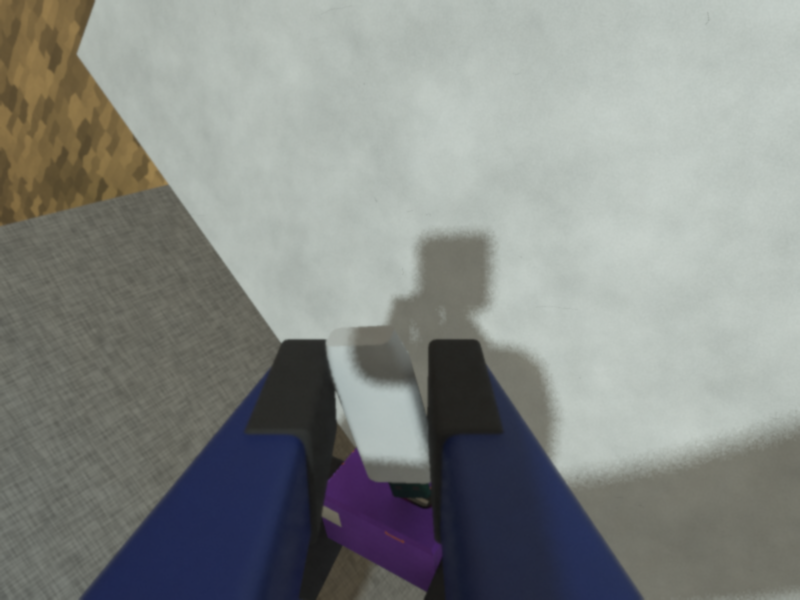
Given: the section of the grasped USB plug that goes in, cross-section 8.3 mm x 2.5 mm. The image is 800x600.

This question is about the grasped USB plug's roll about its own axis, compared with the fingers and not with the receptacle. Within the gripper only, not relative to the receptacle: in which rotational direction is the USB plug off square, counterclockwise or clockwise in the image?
Clockwise
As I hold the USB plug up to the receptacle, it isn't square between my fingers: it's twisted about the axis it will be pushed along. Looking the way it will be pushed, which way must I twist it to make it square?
Counterclockwise
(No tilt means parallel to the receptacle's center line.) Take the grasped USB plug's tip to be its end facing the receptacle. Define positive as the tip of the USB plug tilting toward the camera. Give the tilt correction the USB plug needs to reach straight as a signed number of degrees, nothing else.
-4
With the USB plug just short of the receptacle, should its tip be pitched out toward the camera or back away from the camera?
Back away from the camera
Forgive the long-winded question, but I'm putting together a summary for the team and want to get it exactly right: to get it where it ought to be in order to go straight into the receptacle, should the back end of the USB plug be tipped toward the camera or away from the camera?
Toward
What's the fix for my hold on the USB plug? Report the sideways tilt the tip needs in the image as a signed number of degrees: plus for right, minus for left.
-8°
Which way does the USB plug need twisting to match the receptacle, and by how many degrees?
Clockwise, 19°
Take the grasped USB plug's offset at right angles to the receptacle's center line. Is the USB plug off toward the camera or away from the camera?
toward the camera
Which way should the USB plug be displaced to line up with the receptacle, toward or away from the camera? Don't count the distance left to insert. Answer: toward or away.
away
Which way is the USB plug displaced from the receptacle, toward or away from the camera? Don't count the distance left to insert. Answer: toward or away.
toward
